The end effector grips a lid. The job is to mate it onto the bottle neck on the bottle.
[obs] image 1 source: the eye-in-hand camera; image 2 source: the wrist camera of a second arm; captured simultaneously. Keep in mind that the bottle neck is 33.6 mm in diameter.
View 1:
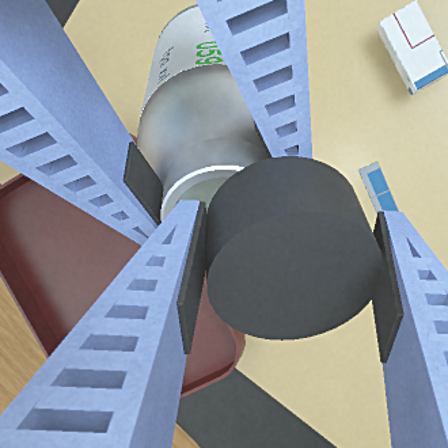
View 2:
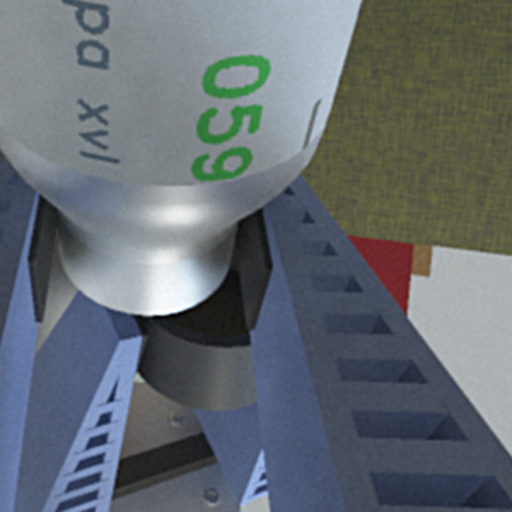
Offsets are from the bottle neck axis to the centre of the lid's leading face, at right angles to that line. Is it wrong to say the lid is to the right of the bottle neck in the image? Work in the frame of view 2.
No
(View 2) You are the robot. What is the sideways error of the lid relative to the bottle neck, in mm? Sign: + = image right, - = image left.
+14.7 mm
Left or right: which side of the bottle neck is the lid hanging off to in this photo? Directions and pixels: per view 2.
right
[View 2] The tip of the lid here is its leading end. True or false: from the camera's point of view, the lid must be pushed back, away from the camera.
False
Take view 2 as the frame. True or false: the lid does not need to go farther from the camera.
True
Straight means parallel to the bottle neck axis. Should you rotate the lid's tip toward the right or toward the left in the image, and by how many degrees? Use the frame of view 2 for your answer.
Toward the right, 2°
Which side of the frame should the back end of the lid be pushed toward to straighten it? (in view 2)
Left
